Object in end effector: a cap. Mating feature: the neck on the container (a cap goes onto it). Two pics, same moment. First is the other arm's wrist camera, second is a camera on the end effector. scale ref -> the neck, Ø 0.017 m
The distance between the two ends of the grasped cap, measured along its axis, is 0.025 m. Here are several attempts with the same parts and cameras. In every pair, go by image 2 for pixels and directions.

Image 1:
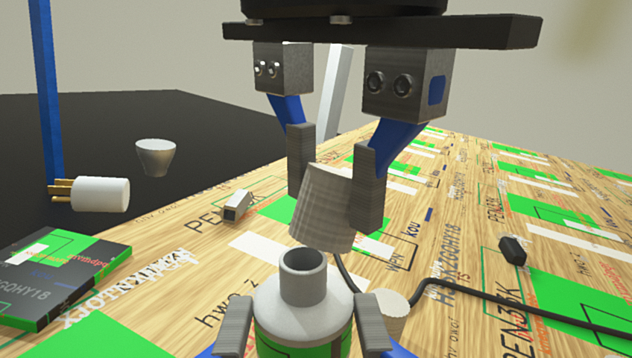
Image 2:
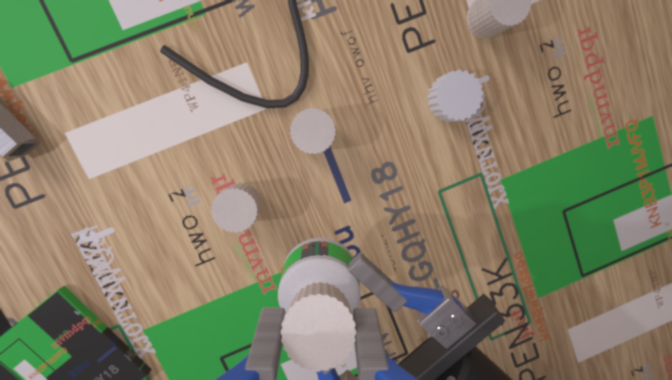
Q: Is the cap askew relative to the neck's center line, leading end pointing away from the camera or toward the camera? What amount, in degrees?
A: Away, 22°
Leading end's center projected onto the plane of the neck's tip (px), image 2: [319, 306]

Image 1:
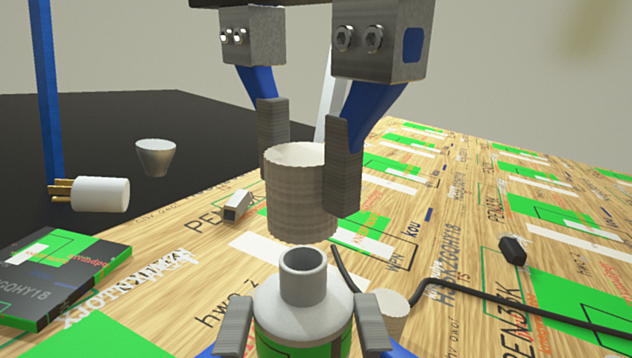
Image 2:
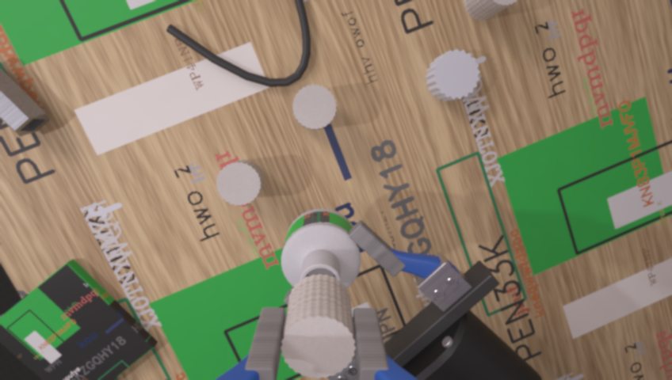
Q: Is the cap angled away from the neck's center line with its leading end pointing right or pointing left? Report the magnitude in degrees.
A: 0°
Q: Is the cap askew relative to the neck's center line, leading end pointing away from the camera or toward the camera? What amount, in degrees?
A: 0°
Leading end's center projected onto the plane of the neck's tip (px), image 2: [320, 282]

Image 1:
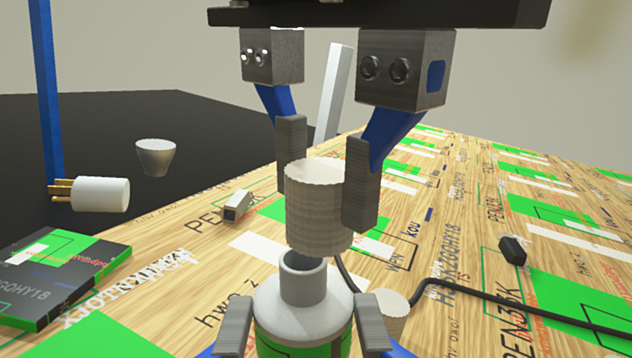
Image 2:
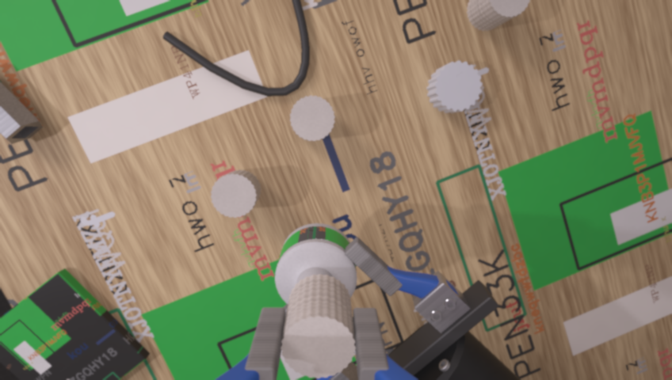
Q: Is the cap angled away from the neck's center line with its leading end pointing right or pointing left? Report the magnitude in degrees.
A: 0°
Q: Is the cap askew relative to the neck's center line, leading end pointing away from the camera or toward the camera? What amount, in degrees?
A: 0°
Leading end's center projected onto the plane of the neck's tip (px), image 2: [320, 291]

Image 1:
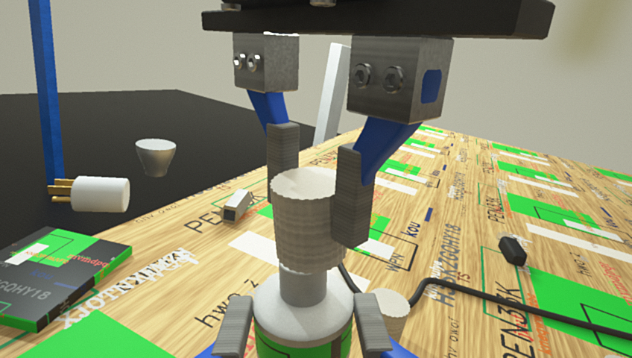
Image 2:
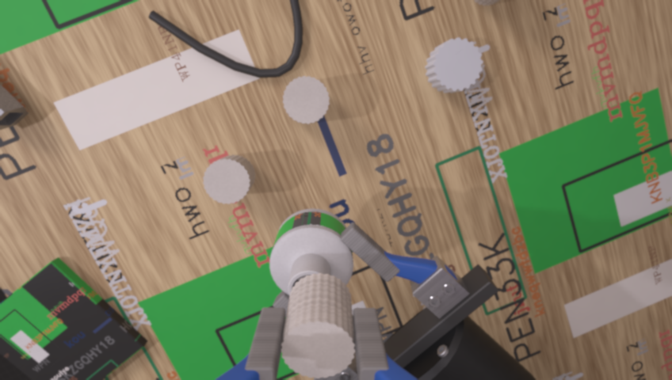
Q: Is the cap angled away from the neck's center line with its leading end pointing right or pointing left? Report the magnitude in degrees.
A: 0°
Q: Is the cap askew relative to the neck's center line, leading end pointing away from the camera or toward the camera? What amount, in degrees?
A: Toward, 3°
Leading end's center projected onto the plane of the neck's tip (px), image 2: [320, 290]

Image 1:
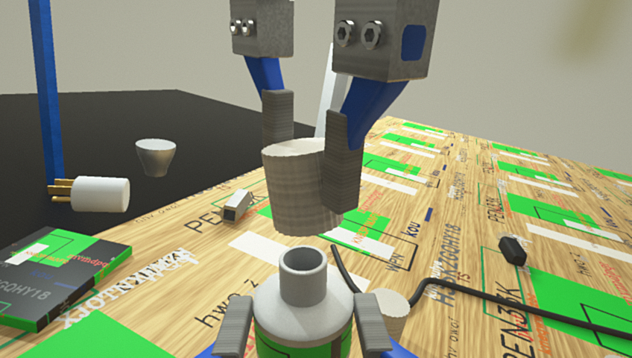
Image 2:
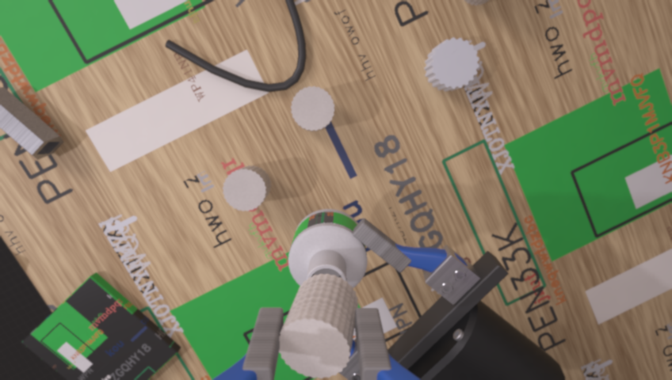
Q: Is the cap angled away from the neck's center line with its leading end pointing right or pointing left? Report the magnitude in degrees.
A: Right, 8°
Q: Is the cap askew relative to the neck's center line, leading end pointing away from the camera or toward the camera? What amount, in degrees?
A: Toward, 3°
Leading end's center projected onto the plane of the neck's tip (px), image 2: [328, 279]
